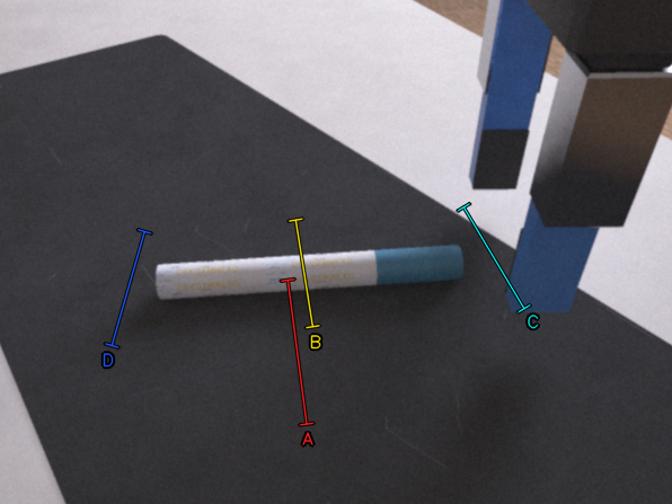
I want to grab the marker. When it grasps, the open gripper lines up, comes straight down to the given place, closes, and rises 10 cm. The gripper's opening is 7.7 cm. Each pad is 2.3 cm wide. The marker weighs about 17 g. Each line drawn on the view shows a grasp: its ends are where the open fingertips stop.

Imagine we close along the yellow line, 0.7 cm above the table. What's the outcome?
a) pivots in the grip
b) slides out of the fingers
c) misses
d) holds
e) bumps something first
d
